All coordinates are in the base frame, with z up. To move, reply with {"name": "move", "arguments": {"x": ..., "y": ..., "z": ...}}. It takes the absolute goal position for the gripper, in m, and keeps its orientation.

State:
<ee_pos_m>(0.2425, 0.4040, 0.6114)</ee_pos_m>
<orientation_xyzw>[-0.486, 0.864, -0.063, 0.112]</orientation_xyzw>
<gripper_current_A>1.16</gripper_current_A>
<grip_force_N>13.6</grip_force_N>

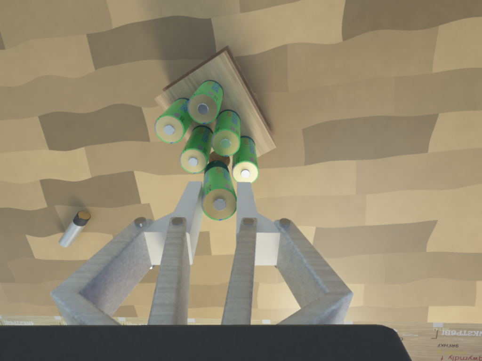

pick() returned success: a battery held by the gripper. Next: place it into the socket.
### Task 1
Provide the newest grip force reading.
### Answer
13.6 N
